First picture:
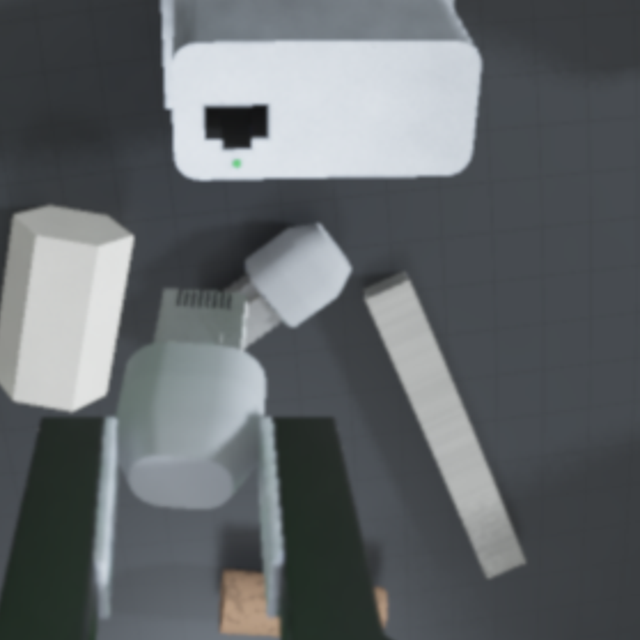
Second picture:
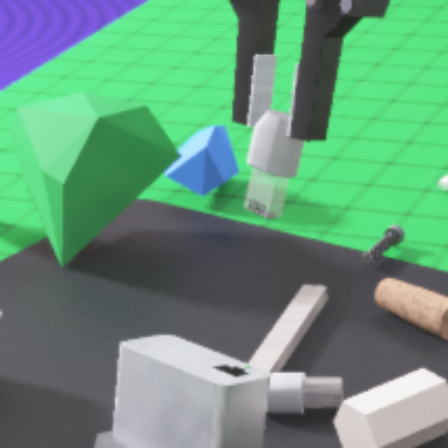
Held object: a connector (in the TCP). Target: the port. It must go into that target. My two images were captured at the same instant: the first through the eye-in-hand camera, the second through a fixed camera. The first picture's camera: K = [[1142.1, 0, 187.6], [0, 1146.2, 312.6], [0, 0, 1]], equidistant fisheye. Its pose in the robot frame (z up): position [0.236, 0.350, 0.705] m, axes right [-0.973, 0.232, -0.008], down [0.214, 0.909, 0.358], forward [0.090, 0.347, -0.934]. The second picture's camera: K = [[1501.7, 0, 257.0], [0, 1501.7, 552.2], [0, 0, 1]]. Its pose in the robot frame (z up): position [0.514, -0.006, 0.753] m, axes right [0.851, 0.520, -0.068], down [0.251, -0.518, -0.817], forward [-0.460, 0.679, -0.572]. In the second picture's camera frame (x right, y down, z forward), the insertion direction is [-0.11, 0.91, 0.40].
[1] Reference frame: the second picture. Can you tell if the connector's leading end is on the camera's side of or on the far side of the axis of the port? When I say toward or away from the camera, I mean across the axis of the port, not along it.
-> Camera's side
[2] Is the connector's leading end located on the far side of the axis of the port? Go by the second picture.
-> No
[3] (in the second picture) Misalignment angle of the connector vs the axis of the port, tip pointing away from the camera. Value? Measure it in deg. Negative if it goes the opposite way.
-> 2
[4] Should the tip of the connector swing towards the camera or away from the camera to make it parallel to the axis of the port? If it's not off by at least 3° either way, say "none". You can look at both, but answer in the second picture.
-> none
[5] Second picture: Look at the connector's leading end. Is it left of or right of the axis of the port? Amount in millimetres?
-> 5 mm right
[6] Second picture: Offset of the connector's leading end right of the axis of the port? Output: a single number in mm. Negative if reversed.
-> 5
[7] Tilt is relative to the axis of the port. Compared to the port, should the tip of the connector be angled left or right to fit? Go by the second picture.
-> Right.
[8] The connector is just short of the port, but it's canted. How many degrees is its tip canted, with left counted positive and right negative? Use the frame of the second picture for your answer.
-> +6°
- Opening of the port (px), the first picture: (236, 122)
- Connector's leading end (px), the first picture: (205, 308)
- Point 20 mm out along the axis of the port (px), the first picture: (240, 175)
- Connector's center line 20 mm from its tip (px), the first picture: (191, 405)
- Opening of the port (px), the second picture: (230, 370)
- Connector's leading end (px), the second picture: (261, 213)
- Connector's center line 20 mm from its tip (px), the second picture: (274, 155)
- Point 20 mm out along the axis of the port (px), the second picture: (236, 317)
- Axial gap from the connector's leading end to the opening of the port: 59 mm
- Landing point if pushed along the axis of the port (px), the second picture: (243, 376)
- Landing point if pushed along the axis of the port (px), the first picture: (201, 121)
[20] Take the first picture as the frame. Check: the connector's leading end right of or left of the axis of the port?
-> Left
